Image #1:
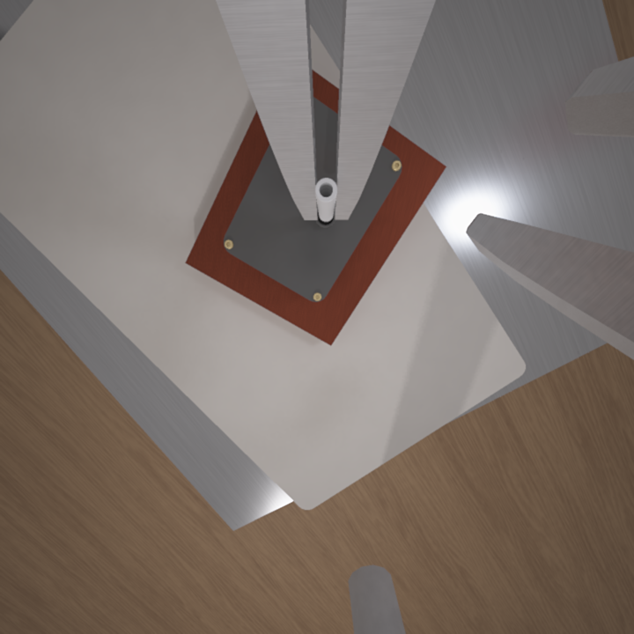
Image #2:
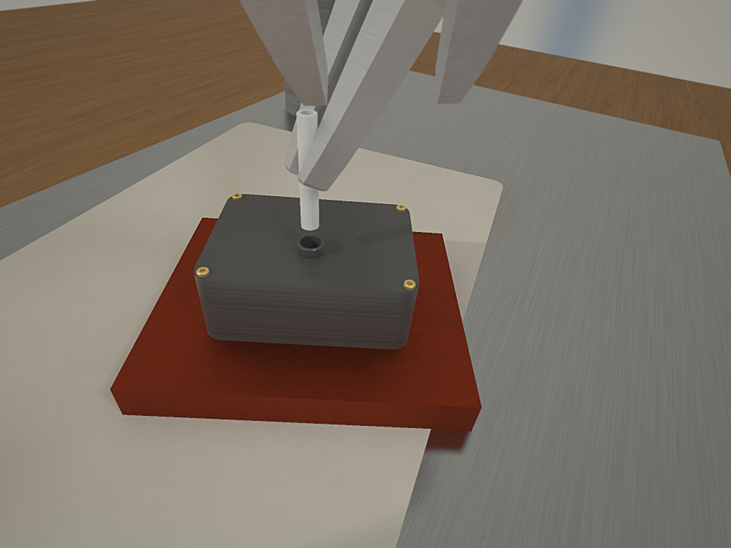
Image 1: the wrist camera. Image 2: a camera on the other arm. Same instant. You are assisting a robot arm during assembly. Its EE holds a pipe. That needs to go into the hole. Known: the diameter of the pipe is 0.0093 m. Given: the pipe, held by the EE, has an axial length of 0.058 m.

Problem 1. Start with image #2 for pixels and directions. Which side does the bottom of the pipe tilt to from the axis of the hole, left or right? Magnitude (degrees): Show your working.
Bottom at [310, 225]
50 mm back along its center line: [307, 131]
If it were straight, that would be at [309, 132]
The difference has a component of 2.1 px left
At about 2.23 px/mm, that's 2.1 / 2.23 = 0.9 mm
Its top leans asin(0.9 / 50) = 1° that way, so its bottom points right
Answer: 1° right
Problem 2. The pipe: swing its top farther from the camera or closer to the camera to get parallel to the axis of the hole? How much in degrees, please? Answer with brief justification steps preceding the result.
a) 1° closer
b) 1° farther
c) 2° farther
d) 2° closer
Bottom at [310, 225]
50 mm back along its center line: [307, 131]
If it were straight, that would be at [309, 132]
The difference has a component of 1.8 px farther from the camera
At about 0.88 px/mm, that's 1.8 / 0.88 = 2.0 mm
Its top leans asin(2.0 / 50) = 2° that way, so its bottom points closer to the camera
Answer: d
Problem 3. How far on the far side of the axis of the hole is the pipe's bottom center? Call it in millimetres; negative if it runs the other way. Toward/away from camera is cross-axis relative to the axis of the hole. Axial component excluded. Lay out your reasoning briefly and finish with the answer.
Bottom at [310, 225], hole at [310, 242]
Gap along the axis ≈ 10.7 mm
Pushed straight in, it lands at [310, 242]
Its miss has a component of 0.1 px closer to the camera
Scale that way ≈ 1.09 px/mm
Offset = 0.1 / 1.09 = 0.1 mm
Answer: -0.1
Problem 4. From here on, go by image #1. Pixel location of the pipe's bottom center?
[326, 213]
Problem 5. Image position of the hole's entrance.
[325, 216]
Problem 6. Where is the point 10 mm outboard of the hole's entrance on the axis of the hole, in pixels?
[326, 213]
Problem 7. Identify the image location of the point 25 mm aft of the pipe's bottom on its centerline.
[326, 206]
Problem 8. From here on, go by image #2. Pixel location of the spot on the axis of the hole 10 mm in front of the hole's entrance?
[310, 226]
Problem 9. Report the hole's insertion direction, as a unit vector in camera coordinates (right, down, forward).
[-0.08, 0.76, 0.64]
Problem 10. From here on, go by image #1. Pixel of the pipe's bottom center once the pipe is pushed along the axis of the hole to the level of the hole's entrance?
[325, 216]
